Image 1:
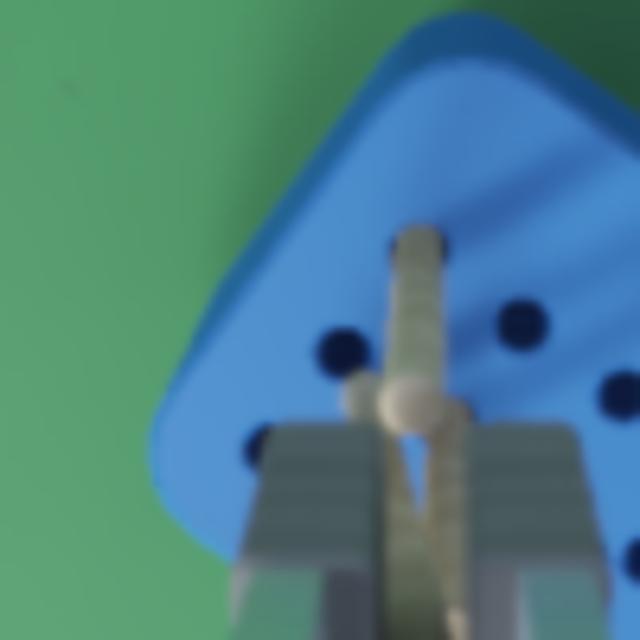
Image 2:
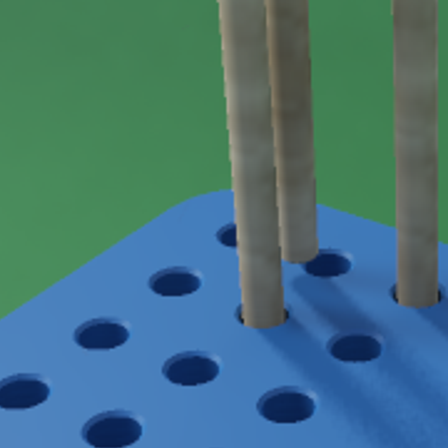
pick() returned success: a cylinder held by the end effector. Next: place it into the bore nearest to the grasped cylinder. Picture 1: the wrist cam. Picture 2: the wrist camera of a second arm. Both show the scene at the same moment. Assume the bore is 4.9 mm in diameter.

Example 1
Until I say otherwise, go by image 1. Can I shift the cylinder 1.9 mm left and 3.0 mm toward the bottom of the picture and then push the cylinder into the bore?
Not yet. That move goes the wrong way. Tilt the cylinder's rear end 5° left, pivoting on its leading end. Shift the cylinder 1.9 mm left and 3.0 mm toward the top of the picture. Then guide it straight in.
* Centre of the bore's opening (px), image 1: x=344, y=353
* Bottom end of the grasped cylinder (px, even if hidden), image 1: x=365, y=392
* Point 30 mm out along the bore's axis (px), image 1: x=327, y=454
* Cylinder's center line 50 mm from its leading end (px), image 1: x=408, y=593
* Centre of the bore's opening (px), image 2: x=327, y=262
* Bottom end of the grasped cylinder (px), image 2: x=298, y=255
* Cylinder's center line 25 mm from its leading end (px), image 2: x=287, y=40
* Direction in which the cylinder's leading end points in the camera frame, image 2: [-0.02, 0.80, 0.60]
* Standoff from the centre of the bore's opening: 2.1 mm
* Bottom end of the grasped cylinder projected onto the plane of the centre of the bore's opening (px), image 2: x=299, y=273
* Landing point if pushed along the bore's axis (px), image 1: x=366, y=386
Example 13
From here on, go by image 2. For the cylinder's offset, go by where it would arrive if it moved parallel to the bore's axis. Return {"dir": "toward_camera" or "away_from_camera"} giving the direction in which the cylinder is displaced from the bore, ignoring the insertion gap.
{"dir": "toward_camera"}
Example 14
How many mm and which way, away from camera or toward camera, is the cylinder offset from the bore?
1.8 mm toward the camera.
